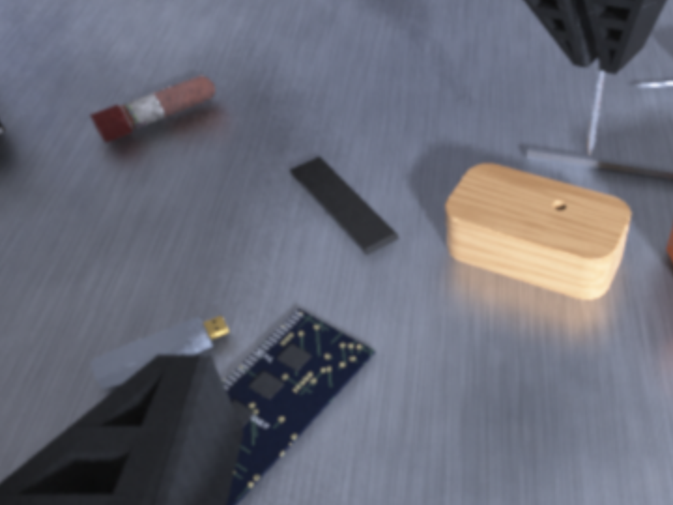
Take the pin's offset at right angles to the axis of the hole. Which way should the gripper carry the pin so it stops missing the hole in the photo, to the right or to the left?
It should carry it to the left.

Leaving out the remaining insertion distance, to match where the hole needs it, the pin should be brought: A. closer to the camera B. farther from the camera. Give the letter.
B

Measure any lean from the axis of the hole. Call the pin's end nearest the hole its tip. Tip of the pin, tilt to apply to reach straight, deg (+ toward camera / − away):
-5°
